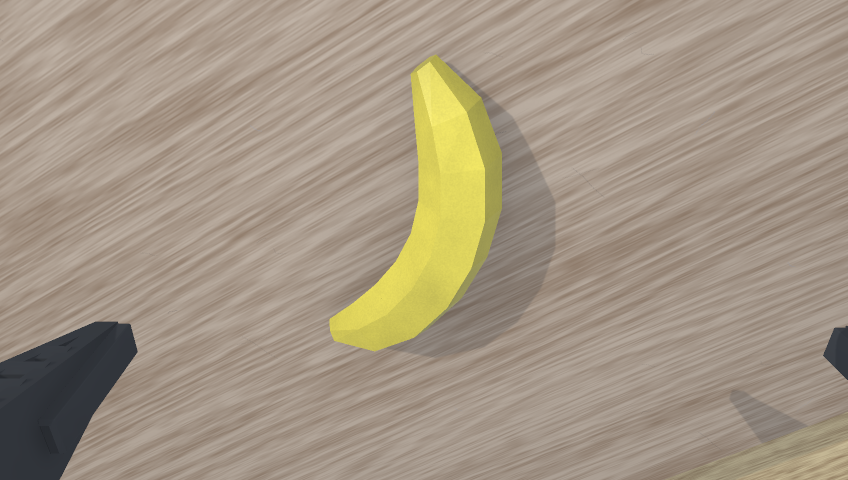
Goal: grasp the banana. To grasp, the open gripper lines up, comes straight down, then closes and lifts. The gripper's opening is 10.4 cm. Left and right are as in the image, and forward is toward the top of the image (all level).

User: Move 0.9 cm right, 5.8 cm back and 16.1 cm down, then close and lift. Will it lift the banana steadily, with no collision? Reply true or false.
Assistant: true

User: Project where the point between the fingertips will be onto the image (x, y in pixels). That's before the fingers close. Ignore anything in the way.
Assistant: [462, 228]

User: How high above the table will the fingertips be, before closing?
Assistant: 0.4 cm

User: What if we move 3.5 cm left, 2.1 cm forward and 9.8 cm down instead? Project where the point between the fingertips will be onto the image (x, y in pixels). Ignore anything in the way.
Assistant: [332, 72]

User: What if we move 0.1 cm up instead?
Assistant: [484, 341]

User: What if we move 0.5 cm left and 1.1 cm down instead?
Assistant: [446, 299]

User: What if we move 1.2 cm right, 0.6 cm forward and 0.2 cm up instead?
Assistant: [570, 313]

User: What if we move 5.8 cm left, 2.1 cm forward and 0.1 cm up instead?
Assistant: [50, 217]

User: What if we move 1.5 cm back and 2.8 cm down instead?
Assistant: [466, 315]
